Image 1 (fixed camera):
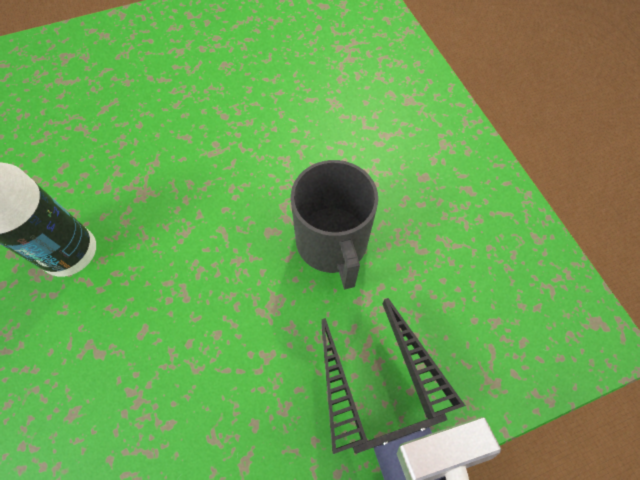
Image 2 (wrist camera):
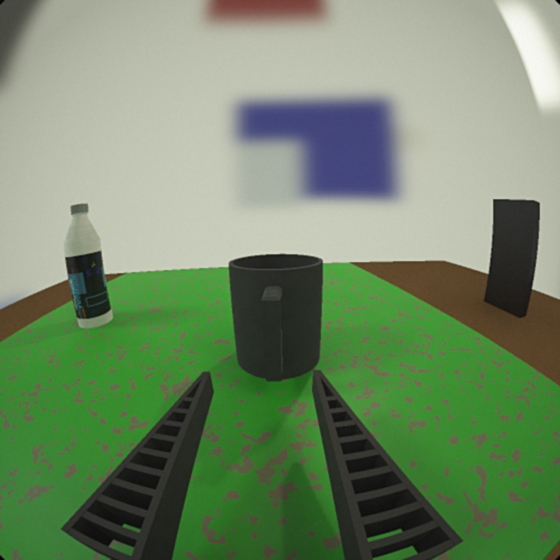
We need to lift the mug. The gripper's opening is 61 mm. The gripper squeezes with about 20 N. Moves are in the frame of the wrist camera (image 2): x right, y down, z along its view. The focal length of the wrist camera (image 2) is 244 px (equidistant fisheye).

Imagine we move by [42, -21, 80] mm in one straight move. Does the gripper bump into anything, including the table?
Yes

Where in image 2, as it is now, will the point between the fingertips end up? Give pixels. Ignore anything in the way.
[313, 324]
